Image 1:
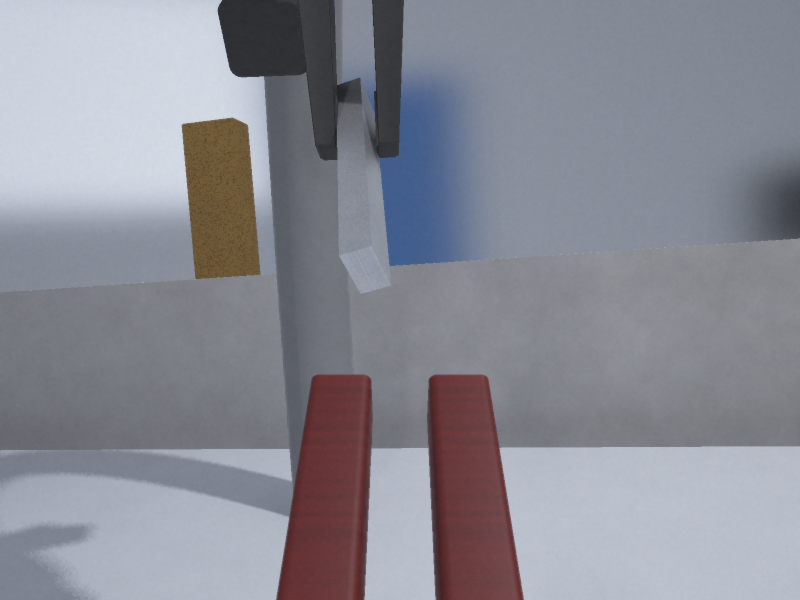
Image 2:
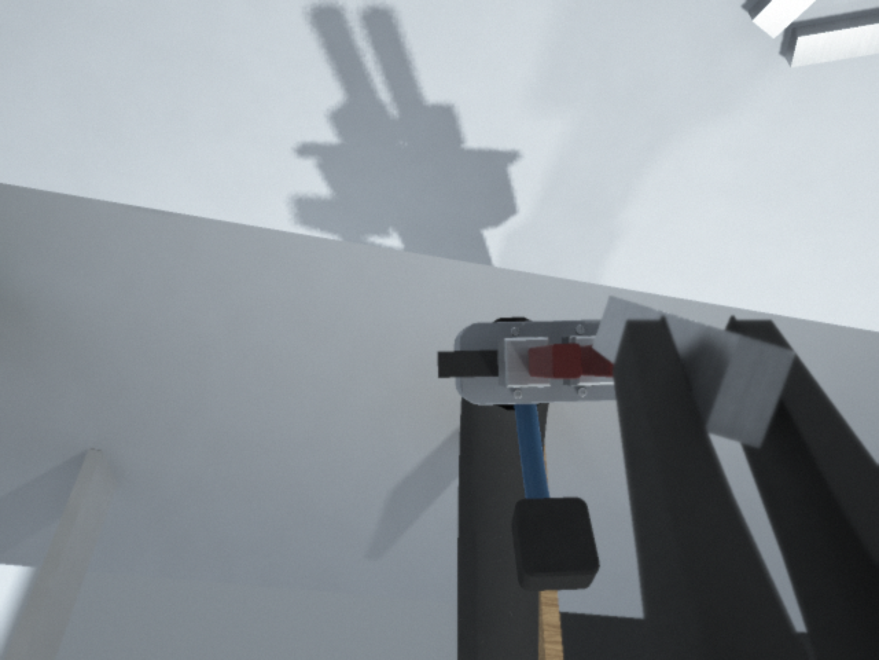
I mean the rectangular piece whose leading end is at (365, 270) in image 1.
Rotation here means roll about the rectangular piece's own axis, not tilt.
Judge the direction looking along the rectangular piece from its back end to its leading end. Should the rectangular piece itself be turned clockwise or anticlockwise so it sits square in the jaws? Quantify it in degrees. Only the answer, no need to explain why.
anticlockwise, 17°
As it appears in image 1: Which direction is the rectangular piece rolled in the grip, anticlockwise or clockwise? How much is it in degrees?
anticlockwise, 17°
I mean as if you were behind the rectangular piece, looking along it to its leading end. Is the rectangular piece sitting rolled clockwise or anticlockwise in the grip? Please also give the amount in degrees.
clockwise, 17°
